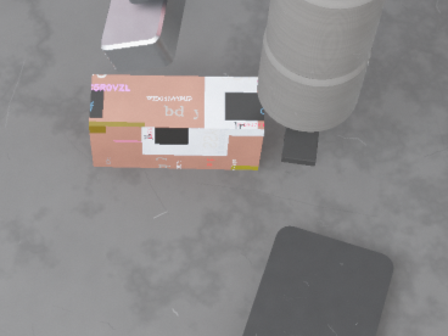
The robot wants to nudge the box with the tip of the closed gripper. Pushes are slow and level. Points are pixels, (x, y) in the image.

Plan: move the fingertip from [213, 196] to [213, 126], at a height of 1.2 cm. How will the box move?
It slides, and turns counterclockwise by about 35° (seen from above).
